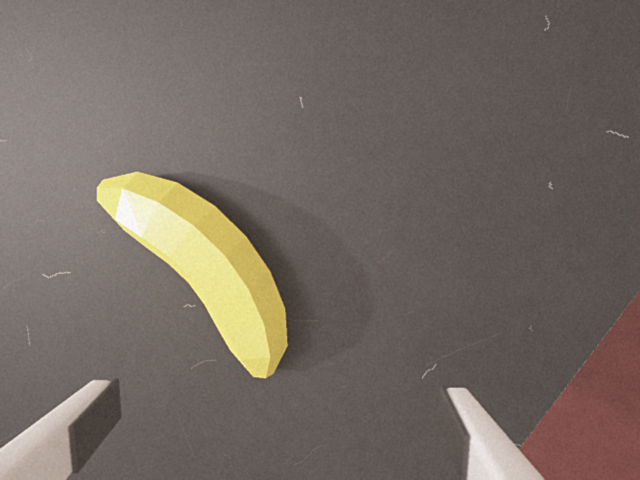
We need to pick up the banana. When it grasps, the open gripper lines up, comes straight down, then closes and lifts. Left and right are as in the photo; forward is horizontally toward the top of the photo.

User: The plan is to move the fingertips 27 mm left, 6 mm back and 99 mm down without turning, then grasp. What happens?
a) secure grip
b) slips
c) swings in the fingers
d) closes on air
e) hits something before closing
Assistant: b

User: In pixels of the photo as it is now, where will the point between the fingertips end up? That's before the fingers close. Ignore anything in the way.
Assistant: (240, 295)

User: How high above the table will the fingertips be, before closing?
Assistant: 19 mm

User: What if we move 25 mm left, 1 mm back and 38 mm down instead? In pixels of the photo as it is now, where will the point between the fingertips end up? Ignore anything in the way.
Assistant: (210, 339)

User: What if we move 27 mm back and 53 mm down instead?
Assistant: (295, 393)
